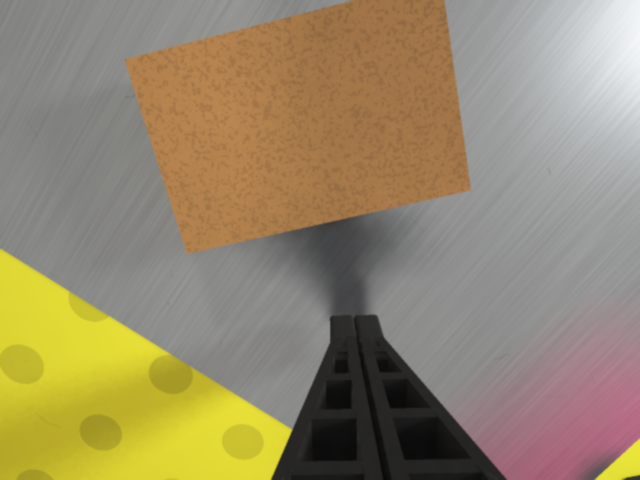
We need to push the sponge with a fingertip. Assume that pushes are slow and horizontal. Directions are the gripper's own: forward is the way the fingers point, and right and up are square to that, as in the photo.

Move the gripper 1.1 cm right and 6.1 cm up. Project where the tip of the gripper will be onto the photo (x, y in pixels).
(387, 168)

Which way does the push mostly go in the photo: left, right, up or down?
up

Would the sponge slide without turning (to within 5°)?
No

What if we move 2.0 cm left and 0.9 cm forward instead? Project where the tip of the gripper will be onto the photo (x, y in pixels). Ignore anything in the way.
(302, 325)
